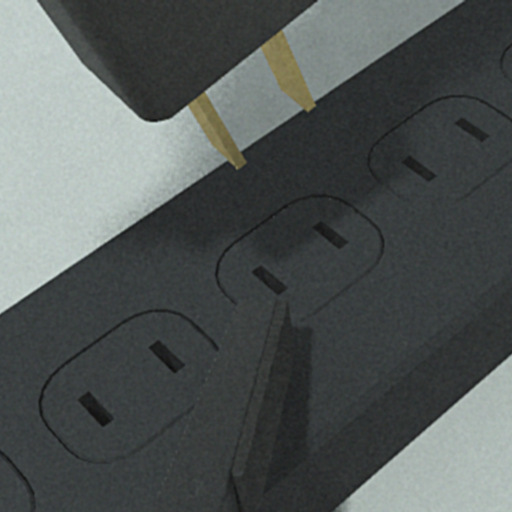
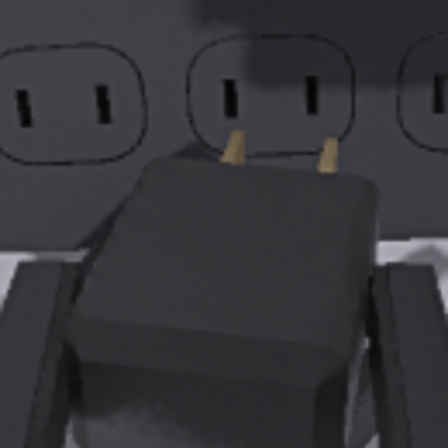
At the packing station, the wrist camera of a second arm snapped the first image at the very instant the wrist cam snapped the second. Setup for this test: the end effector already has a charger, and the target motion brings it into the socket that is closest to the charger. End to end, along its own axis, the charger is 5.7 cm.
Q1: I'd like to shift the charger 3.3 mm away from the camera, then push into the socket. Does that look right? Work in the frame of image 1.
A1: No. That move goes the wrong way. Swing the charger's rear end 9° right and 5° away from the camera, pivoting on its tip. Turn it 3° counterclockwise, as seen from its rear end. Shift the charger 3.3 mm towards the camera. Then push it straight in.
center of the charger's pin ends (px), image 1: (264,127)
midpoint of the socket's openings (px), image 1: (300,257)
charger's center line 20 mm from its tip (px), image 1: (207,18)
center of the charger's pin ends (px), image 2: (285,153)
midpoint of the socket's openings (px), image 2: (271,97)
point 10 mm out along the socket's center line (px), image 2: (272,125)
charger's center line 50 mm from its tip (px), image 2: (210,381)
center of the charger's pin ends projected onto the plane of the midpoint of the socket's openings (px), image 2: (282,80)
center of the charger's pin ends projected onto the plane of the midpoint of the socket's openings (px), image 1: (297,241)
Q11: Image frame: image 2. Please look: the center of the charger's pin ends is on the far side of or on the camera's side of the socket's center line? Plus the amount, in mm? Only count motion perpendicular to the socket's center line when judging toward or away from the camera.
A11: camera's side, 2.8 mm
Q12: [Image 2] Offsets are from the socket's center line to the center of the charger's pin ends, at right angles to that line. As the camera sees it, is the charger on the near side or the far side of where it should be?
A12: the near side
